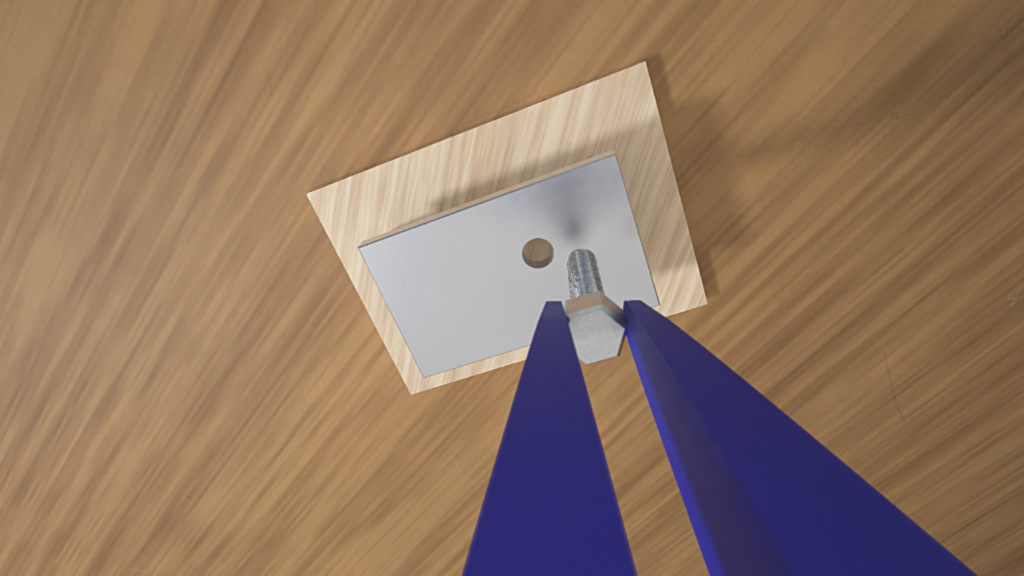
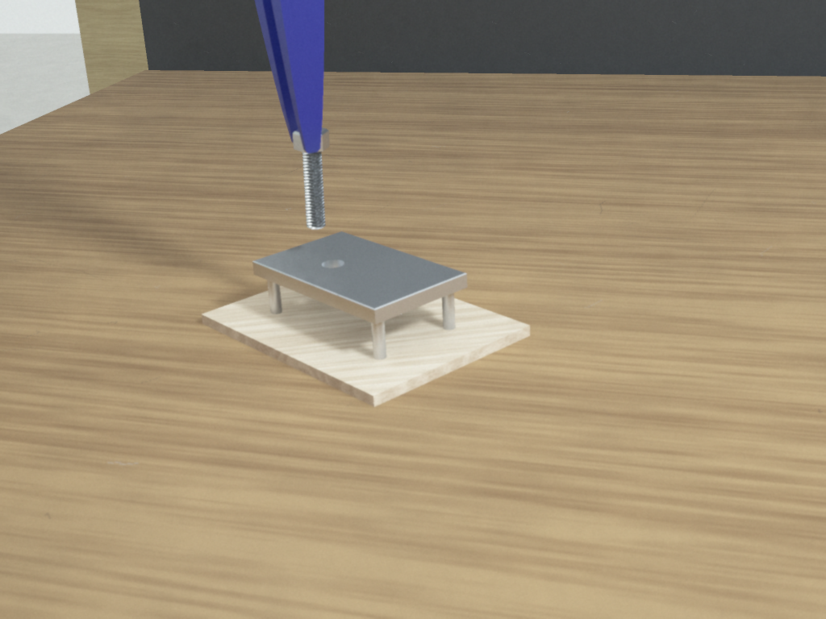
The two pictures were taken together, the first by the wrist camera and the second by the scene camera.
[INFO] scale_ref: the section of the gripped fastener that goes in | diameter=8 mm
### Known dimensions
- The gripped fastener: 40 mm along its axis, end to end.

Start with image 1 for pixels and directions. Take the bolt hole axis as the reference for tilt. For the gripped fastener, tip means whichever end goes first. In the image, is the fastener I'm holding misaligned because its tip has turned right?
Yes
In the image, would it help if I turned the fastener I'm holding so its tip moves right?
No
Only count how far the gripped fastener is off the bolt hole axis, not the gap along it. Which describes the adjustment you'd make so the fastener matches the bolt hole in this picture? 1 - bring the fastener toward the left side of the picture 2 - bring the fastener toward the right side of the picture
1
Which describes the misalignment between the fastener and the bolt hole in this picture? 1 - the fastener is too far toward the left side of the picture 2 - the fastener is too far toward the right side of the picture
2
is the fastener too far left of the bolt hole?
no
